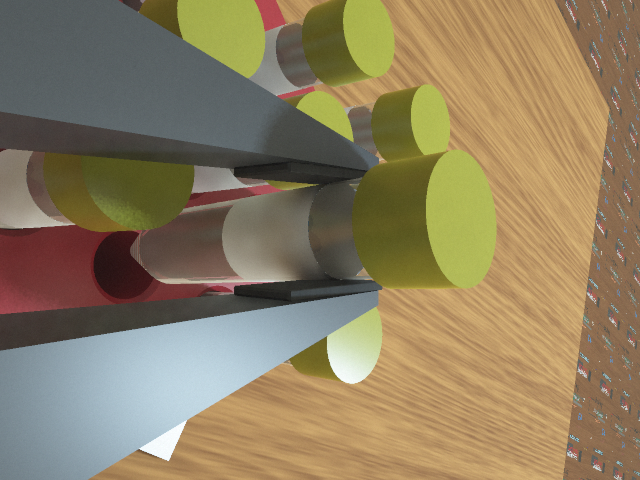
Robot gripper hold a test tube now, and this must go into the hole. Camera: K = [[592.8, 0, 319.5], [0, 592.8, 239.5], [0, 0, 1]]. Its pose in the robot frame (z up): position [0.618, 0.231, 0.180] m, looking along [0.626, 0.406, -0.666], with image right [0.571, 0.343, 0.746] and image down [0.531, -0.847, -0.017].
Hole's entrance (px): [129, 264]
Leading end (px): [137, 250]
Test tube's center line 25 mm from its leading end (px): [197, 245]
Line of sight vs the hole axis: 30 degrees
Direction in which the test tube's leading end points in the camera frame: [-0.73, 0.06, 0.68]
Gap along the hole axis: 2.0 mm
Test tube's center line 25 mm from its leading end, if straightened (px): [198, 250]
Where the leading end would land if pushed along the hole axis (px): [133, 250]

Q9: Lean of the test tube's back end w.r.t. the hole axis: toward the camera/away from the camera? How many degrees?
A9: Toward, 1 degree

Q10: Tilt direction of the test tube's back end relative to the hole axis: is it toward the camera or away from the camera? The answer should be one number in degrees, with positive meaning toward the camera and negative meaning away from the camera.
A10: 1

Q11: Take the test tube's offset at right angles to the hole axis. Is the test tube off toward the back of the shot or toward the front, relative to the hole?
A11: Toward the back

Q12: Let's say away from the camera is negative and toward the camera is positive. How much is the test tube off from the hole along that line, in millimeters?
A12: -1.1 mm

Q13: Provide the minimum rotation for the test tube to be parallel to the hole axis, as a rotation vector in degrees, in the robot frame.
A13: [2, 2, 0]

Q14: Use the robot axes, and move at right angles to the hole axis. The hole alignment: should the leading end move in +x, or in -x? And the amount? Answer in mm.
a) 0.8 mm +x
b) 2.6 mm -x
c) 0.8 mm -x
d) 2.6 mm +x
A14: a

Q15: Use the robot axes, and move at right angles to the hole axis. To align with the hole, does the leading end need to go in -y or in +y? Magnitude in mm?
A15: -y, 3.5 mm

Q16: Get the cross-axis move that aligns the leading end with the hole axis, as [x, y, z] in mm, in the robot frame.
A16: [0.8, -3.5, 0.0]

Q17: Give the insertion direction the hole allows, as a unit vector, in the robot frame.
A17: [0.00, 0.00, -1.00]

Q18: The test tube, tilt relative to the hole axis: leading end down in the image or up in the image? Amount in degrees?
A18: Down, 3 degrees

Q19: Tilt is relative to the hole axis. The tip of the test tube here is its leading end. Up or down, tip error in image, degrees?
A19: Down 3°
